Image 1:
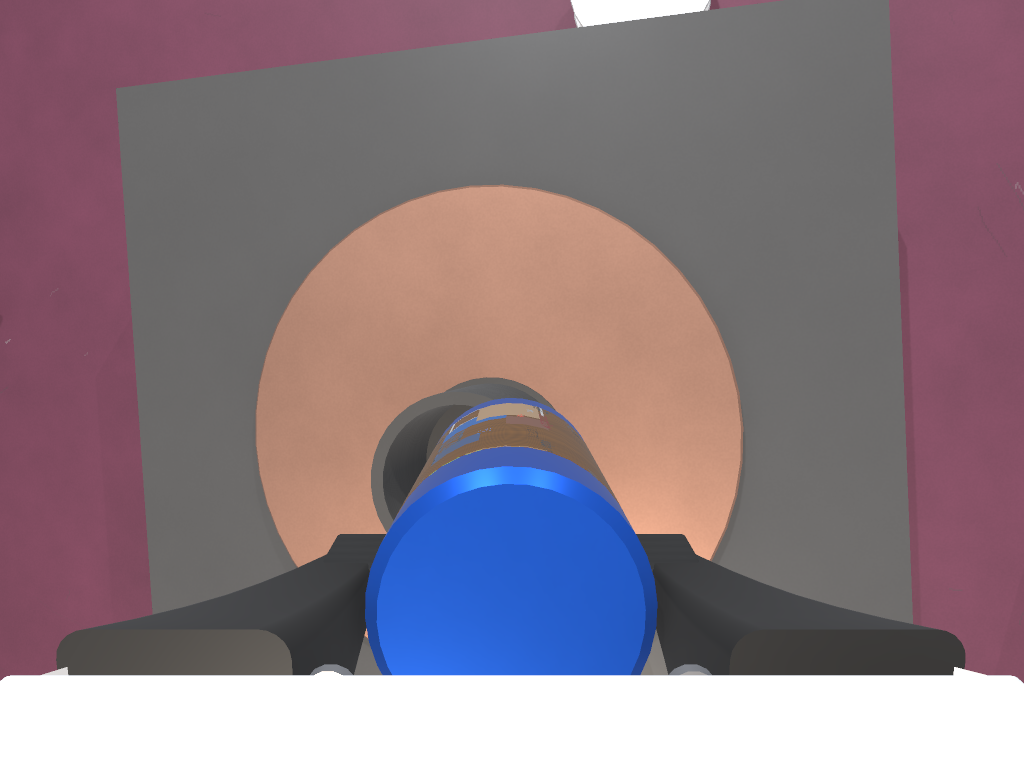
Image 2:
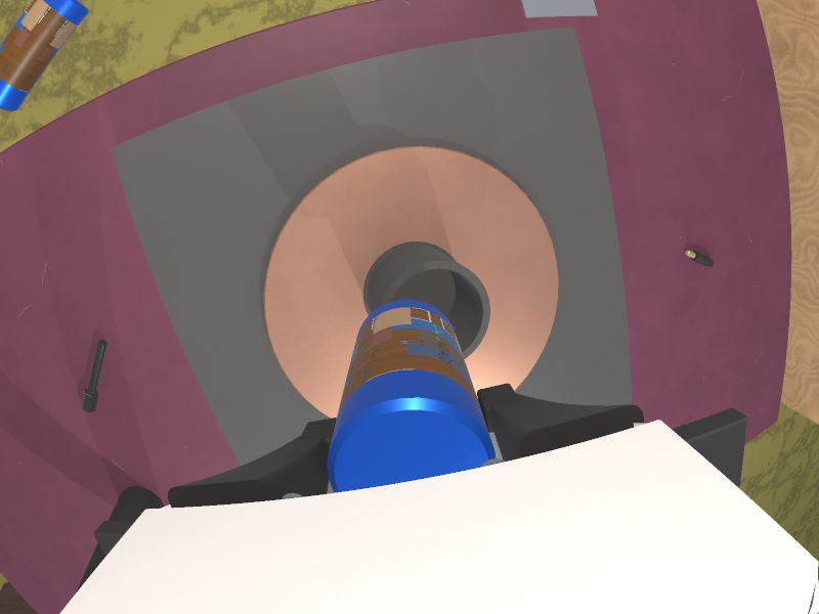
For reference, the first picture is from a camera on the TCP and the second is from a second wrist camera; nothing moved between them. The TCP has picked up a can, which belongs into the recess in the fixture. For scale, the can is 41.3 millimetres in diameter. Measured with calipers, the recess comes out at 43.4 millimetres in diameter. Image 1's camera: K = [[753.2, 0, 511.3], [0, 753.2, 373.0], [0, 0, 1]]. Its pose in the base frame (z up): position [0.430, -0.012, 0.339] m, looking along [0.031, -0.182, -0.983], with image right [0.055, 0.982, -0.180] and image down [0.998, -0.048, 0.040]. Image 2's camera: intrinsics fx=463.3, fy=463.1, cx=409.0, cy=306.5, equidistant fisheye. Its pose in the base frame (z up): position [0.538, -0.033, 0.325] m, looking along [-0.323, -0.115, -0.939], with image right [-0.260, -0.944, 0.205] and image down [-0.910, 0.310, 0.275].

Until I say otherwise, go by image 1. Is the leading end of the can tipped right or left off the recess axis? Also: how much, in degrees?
10° left
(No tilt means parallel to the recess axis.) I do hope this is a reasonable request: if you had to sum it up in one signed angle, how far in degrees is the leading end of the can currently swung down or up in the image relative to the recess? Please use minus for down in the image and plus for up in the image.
+2°
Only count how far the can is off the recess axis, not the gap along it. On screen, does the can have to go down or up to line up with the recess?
Down
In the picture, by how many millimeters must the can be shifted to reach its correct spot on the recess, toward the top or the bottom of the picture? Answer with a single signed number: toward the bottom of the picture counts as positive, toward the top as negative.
+4.3 mm
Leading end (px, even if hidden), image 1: (511, 477)
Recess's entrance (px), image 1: (458, 483)
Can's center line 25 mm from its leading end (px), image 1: (511, 502)
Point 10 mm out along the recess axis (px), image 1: (448, 490)
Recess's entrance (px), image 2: (436, 317)
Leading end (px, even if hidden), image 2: (406, 346)
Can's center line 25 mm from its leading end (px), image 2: (407, 371)
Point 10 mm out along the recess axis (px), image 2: (442, 324)
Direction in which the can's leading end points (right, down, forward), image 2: [-0.02, -0.28, 0.96]
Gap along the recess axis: 12.1 mm
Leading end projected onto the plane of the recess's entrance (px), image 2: (401, 336)
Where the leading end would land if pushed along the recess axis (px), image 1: (519, 469)
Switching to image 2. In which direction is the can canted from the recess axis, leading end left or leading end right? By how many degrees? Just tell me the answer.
11° right
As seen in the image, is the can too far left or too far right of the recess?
Too far left
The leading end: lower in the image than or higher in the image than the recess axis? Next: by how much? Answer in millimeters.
7.8 mm lower
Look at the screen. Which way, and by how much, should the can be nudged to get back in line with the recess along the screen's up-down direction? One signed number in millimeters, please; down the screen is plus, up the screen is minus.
-7.8 mm
